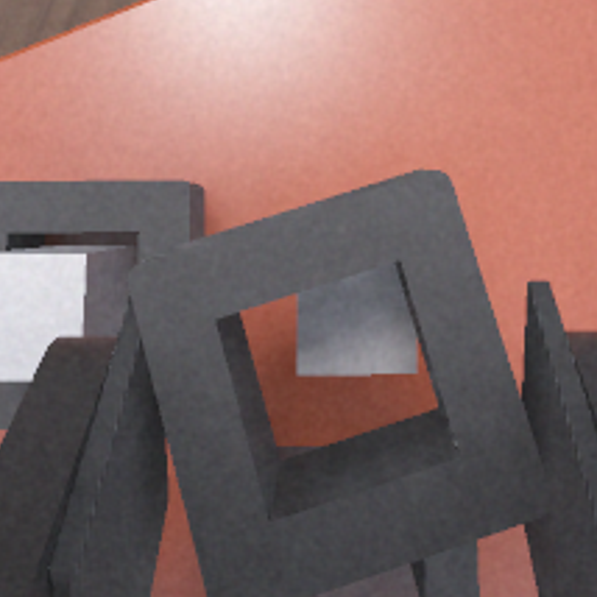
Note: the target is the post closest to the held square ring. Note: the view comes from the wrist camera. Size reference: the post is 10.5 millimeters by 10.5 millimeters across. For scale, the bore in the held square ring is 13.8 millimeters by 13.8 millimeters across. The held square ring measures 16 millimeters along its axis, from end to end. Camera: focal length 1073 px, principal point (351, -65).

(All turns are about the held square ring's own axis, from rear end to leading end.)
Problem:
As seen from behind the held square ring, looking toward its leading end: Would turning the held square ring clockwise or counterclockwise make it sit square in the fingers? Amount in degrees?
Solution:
16.5 degrees clockwise
